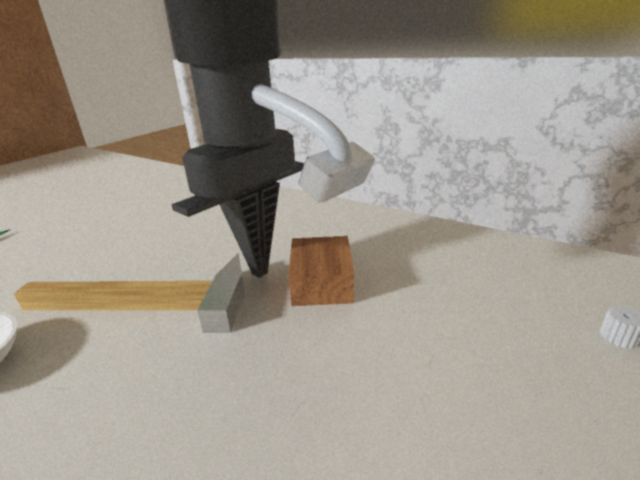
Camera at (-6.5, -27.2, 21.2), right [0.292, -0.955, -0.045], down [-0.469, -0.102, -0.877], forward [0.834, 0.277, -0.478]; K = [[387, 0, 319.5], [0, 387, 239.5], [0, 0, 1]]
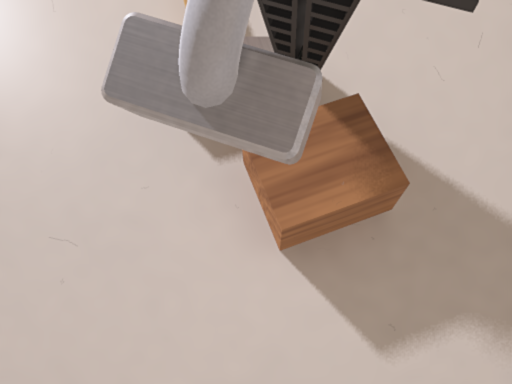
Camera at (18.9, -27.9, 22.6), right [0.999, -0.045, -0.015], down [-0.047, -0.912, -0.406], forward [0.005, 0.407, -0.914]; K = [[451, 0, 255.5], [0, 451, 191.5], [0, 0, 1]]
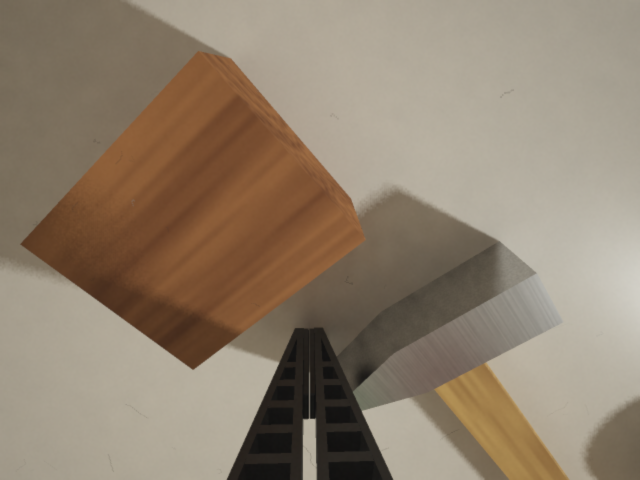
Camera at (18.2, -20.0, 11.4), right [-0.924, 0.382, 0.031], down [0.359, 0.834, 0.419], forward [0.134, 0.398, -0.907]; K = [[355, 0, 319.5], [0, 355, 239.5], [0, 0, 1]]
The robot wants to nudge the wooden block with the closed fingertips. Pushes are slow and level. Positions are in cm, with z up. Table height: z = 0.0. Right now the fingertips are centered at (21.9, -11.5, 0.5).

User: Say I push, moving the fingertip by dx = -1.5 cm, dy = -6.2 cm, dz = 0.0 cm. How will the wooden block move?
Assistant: It slides, and turns counterclockwise by about 30° (seen from above).

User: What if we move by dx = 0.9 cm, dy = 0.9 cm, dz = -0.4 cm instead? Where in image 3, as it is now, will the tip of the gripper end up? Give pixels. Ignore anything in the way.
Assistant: (297, 355)

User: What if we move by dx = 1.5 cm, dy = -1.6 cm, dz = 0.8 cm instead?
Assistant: (251, 334)
